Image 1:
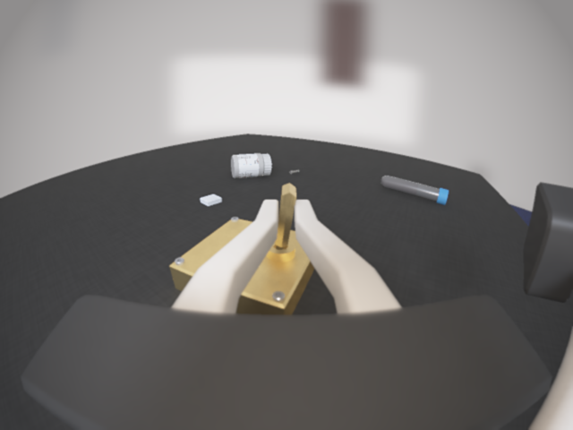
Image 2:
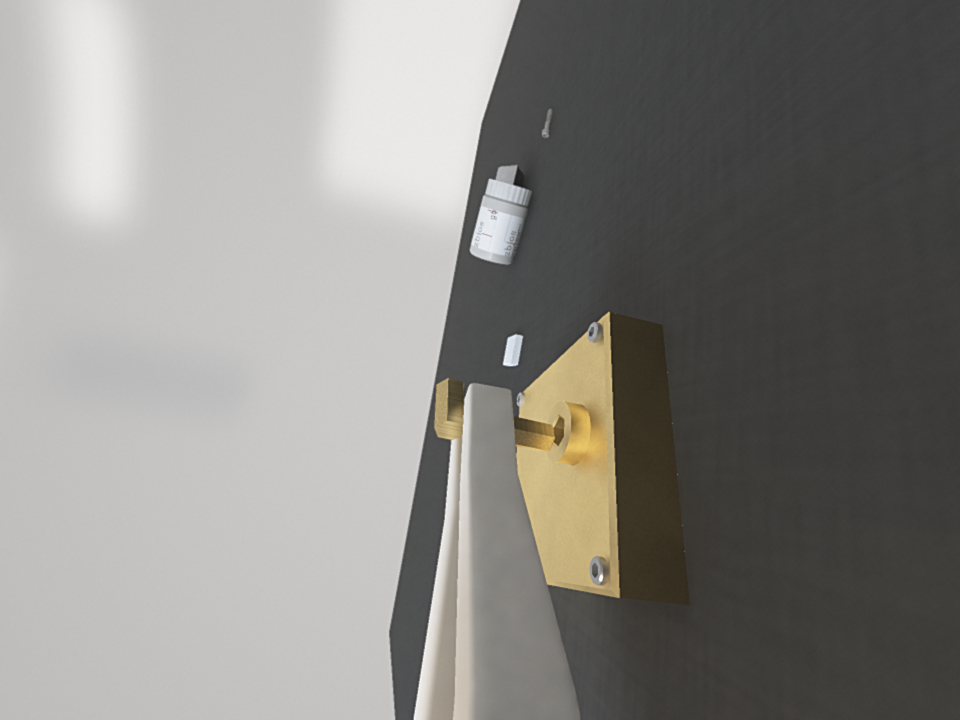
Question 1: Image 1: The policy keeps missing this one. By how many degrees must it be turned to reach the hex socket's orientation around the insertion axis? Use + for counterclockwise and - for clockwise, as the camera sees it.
-21°
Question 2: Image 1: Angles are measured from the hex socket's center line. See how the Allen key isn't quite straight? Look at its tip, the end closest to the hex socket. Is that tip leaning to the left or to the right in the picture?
Left
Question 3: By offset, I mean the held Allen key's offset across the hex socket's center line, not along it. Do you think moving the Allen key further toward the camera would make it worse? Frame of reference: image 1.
Yes
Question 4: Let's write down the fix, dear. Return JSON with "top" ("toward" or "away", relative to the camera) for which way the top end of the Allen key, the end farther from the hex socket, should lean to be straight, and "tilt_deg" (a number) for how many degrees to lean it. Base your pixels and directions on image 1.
{"top": "away", "tilt_deg": 2}
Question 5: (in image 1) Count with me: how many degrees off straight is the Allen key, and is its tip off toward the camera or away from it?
2 degrees, away from the camera.
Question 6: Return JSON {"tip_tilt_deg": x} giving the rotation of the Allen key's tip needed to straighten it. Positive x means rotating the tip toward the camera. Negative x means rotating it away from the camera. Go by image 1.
{"tip_tilt_deg": 2}
